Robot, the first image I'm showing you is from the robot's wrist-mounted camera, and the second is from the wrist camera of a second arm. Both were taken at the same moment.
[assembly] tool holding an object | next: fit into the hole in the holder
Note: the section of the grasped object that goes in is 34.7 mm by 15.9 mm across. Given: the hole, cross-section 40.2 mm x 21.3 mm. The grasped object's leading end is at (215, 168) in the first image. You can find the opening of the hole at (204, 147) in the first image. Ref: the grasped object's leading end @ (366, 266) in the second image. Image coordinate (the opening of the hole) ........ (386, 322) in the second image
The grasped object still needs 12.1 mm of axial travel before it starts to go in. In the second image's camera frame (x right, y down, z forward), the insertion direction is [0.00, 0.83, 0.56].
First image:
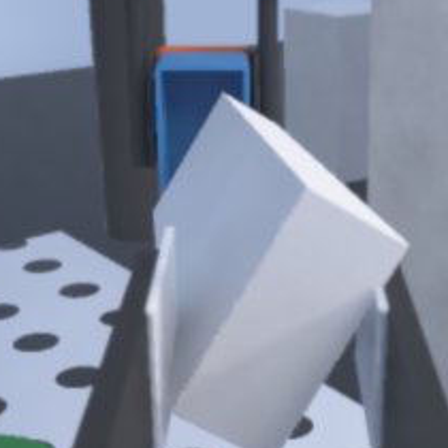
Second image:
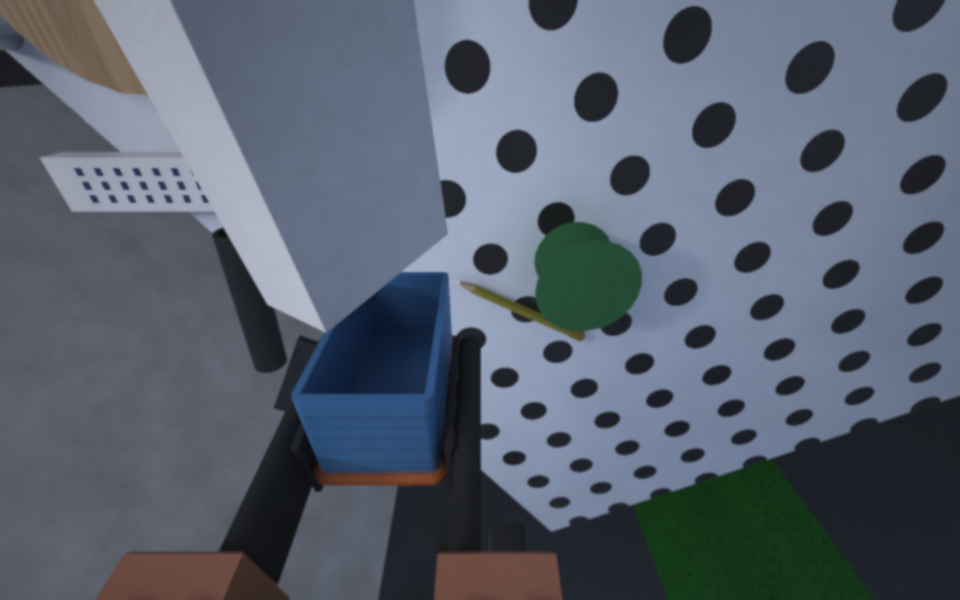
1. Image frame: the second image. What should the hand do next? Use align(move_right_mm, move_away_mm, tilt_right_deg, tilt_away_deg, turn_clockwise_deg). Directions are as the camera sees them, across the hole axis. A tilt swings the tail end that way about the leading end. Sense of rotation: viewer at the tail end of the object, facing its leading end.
align(1.8, -3.4, 6, 4, -32)
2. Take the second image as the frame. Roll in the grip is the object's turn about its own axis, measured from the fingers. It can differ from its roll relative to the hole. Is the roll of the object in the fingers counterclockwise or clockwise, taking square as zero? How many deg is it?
clockwise, 31°
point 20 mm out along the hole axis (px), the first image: (203, 166)
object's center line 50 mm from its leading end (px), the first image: (232, 206)
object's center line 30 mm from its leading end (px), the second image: (314, 103)
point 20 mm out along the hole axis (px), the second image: (371, 236)
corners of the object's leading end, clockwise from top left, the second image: (268, 305), (394, 221), (448, 234), (326, 333)
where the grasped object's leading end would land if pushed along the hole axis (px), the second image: (376, 314)
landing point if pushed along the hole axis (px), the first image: (215, 156)
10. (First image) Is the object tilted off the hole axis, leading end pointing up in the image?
no
